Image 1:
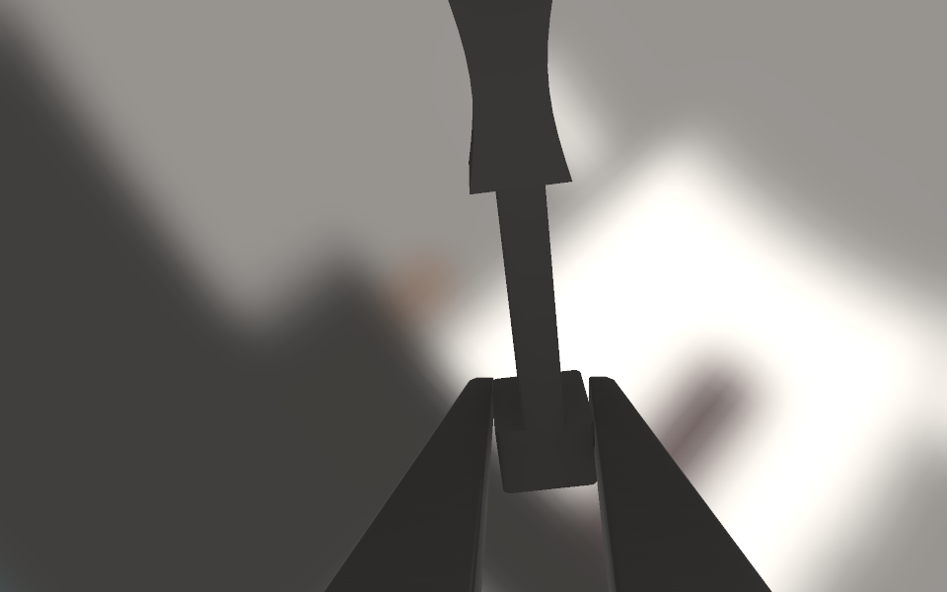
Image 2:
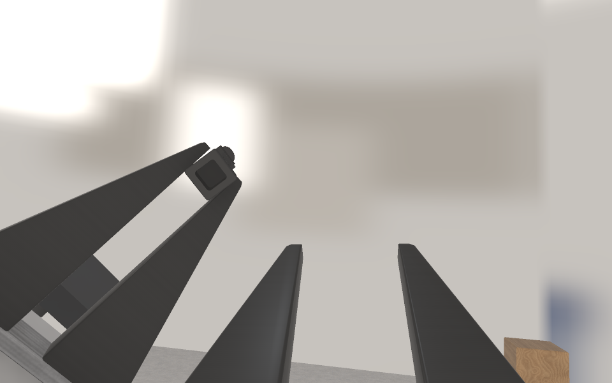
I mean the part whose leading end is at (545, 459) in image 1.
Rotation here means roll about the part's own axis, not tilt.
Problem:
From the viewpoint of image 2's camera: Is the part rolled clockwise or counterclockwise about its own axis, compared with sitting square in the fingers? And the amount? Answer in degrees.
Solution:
Clockwise, 5 degrees

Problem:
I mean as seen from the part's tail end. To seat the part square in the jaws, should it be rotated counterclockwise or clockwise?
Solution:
Clockwise

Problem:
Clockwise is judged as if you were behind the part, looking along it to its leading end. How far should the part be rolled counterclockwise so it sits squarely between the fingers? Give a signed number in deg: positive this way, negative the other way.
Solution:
-5

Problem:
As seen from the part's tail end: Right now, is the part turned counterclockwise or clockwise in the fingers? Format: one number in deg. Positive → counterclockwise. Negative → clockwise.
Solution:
+5
